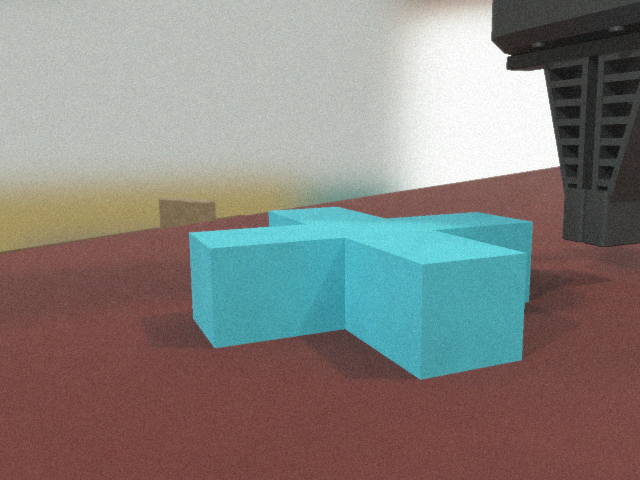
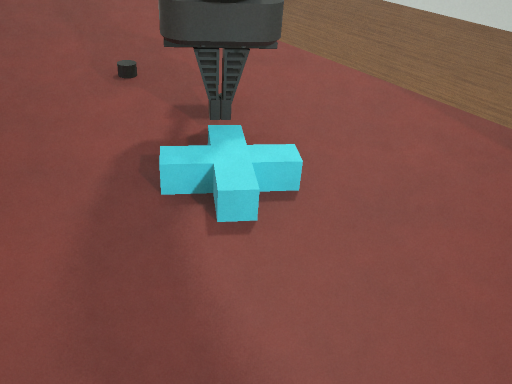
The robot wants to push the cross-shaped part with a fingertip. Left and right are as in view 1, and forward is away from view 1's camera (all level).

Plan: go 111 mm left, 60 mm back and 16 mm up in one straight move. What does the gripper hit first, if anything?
The cross-shaped part
